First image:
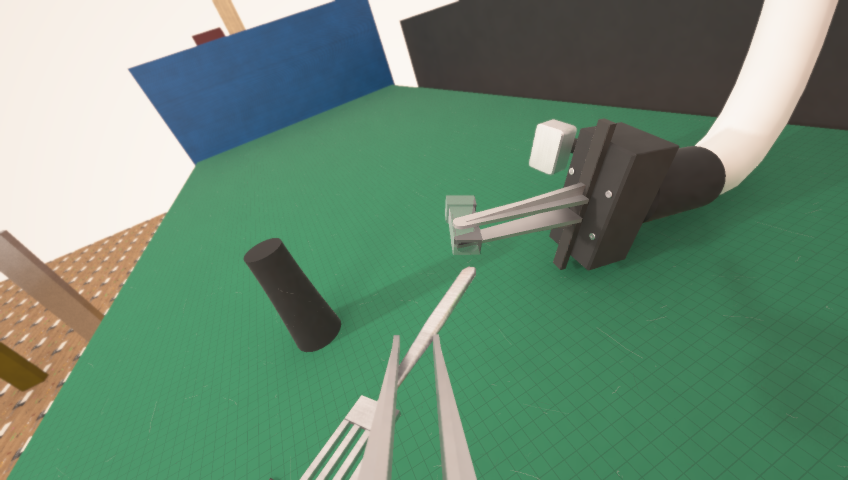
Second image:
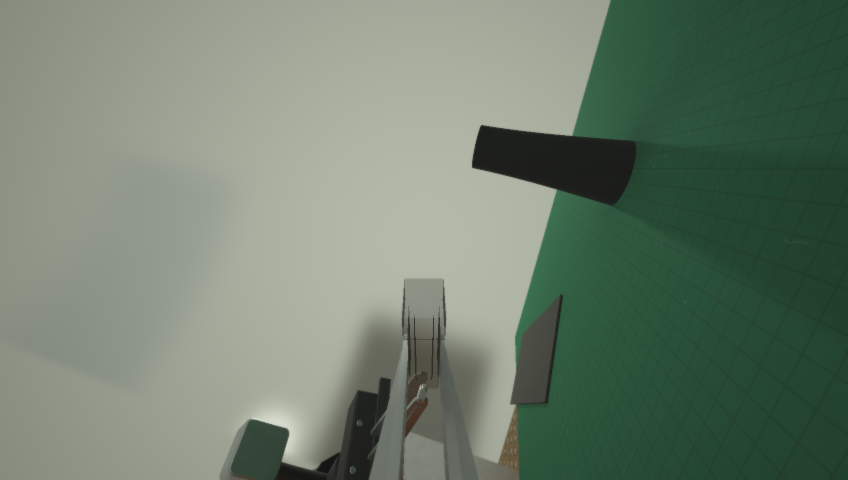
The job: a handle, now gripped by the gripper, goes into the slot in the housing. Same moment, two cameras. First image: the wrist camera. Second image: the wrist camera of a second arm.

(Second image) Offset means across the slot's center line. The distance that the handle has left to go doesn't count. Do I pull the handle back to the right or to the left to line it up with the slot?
right

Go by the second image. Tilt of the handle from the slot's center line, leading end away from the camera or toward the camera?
toward

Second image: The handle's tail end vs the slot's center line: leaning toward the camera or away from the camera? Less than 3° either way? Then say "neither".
away

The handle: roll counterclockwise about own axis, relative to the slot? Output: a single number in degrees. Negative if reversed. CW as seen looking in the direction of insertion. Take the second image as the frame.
+18

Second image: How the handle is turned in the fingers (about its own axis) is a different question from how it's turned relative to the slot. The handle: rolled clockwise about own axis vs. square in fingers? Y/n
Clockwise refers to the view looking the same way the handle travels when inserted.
no

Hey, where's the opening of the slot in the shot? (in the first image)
(467, 247)

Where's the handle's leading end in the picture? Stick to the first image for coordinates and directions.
(471, 268)

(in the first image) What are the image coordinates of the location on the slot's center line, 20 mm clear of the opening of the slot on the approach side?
(471, 270)

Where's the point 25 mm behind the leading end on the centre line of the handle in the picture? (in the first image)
(451, 298)

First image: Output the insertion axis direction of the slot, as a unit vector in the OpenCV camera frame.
[-0.02, -0.61, 0.79]

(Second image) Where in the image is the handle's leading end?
(421, 394)

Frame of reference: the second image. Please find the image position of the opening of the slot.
(423, 371)

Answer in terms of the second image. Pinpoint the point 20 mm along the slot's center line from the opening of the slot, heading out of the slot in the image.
(423, 394)

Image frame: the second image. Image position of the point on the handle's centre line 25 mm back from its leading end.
(421, 392)

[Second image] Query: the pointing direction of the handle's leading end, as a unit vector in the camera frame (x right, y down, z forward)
[0.01, -0.38, -0.93]

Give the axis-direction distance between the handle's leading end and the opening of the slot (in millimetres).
19.8 mm

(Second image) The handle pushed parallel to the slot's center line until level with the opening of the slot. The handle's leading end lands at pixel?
(421, 370)

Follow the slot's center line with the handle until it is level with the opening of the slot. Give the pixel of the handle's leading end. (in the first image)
(467, 246)
